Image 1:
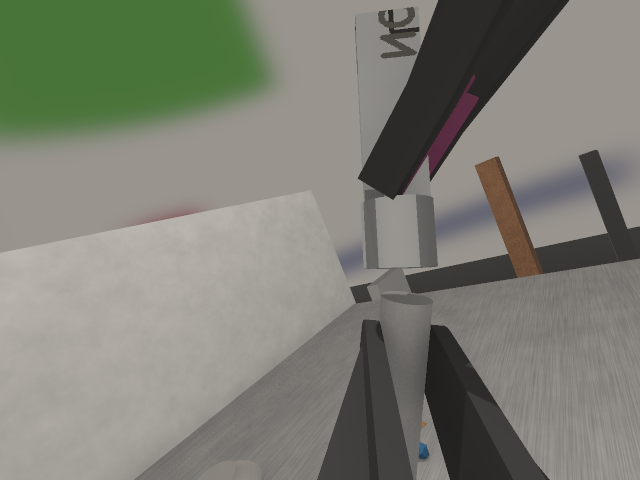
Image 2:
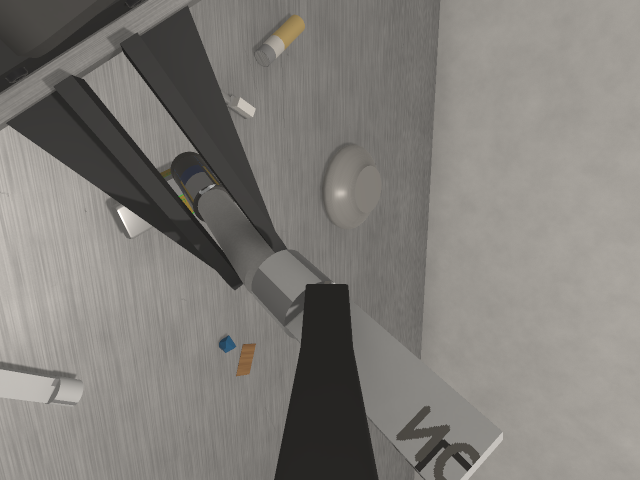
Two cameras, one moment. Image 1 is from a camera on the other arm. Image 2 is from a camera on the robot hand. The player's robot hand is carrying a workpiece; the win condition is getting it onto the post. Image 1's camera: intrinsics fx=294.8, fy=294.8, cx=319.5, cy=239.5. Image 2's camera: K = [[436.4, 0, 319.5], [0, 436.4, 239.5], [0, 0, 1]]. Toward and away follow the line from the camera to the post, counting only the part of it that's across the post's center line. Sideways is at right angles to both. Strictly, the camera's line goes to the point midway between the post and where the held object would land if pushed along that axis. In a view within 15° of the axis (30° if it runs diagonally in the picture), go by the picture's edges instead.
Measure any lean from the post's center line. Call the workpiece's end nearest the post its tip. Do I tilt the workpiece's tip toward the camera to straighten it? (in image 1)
No.

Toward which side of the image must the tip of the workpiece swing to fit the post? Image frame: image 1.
Left

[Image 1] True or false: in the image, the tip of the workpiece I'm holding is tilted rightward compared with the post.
True
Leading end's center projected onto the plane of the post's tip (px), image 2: [267, 261]
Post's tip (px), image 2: [266, 277]
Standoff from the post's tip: 10 mm
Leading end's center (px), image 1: [399, 267]
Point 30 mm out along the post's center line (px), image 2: [304, 331]
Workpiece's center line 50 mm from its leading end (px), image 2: [389, 384]
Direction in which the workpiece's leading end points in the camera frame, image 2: [-0.60, -0.47, 0.65]

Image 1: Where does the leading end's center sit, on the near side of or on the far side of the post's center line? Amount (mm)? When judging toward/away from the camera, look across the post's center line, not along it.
Near side, 6 mm

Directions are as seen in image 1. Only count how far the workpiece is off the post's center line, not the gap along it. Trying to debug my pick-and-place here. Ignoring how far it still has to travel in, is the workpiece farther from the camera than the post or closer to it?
Closer
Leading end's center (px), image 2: [278, 276]
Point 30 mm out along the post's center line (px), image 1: [414, 197]

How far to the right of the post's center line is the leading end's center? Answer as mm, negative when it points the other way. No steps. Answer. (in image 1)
-3

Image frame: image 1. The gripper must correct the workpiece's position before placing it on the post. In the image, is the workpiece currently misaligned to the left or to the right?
To the left
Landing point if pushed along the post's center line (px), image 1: [396, 301]
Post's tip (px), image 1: [406, 297]

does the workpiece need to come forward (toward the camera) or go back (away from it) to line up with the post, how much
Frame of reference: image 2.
back, 5 mm

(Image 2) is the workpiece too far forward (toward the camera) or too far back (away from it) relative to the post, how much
too far forward, 5 mm

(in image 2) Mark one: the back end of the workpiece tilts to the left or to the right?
right

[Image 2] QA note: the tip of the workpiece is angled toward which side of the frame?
Left
